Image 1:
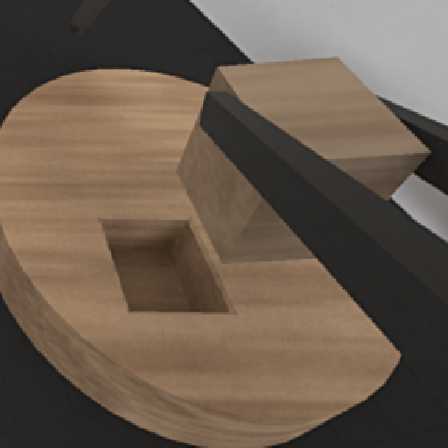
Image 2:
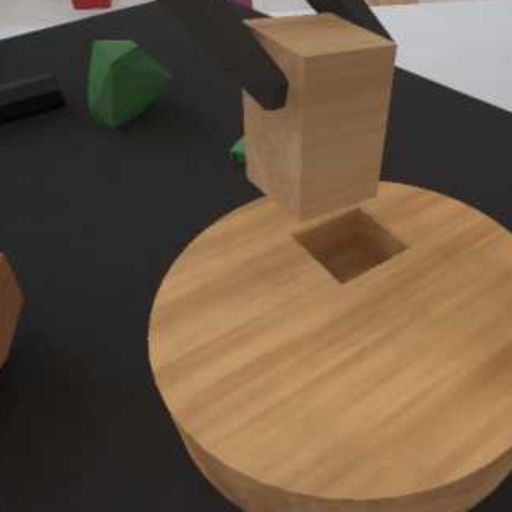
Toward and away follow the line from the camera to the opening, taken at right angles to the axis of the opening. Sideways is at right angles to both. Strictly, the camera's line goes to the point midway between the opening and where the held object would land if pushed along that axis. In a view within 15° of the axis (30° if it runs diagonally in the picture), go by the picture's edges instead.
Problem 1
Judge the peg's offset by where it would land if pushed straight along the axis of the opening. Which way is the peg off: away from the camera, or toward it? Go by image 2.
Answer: toward

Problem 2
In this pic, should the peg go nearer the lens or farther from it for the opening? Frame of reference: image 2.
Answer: Farther

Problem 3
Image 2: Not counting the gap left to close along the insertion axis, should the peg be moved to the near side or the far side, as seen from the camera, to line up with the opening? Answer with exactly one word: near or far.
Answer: far

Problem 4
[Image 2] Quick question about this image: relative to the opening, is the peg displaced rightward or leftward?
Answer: It's displaced leftward.

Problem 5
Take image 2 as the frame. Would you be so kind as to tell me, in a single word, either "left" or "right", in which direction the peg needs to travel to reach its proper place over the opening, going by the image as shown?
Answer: right

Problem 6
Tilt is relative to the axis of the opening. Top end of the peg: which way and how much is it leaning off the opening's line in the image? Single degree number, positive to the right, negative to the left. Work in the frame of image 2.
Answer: 5°

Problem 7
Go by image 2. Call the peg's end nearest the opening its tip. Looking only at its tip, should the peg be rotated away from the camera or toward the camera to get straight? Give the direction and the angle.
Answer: Away from the camera, 5°

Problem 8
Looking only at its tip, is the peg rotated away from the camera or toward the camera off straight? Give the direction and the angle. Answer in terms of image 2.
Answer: Toward the camera, 5°
